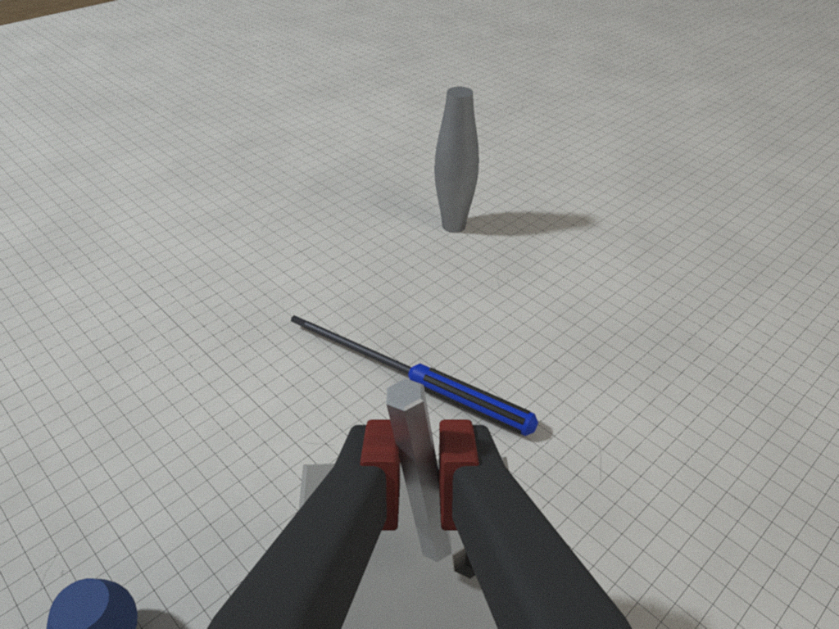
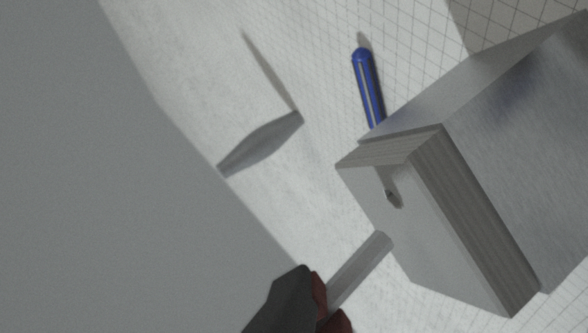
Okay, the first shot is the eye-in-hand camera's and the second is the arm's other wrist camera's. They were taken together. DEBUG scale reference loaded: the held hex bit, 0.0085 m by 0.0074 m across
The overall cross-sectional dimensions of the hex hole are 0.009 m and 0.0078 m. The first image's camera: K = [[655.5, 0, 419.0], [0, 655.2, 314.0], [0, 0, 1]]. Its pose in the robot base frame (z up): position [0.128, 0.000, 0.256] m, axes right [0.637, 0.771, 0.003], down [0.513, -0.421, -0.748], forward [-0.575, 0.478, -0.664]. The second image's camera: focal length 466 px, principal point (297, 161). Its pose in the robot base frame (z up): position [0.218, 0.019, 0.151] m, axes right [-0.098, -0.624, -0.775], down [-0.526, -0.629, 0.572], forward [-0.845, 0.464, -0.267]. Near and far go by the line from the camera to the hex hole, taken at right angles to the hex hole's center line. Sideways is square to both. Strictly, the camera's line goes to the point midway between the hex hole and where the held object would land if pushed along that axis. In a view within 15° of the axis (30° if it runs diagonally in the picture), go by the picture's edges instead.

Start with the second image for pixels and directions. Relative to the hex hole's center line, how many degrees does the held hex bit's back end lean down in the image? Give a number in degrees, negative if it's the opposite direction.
6.8
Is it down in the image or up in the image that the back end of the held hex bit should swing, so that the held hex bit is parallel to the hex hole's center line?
Up
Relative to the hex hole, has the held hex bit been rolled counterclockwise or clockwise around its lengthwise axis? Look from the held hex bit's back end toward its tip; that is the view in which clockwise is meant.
Clockwise
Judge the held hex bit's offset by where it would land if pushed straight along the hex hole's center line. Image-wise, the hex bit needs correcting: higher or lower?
Higher
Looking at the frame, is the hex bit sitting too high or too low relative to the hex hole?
Too low
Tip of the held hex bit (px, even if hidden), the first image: (437, 547)
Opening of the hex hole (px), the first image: (468, 562)
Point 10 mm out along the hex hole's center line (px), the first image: (470, 543)
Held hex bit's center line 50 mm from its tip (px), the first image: (411, 426)
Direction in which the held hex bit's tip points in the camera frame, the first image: [0.12, 0.74, 0.66]
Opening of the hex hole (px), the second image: (392, 199)
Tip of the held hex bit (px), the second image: (385, 237)
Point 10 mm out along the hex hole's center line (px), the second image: (371, 216)
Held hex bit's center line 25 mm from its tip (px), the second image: (336, 290)
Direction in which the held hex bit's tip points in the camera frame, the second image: [0.70, -0.67, 0.24]
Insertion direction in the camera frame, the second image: [0.78, -0.57, 0.27]
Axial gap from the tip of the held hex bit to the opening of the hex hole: 10 mm
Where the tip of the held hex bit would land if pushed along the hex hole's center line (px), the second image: (406, 219)
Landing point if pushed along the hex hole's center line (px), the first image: (436, 567)
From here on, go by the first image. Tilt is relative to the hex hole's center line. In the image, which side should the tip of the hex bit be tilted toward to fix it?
Left
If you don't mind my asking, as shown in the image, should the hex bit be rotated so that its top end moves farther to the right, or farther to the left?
Its top end should move 7.3° farther to the right.
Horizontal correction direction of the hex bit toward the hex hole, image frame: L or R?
R
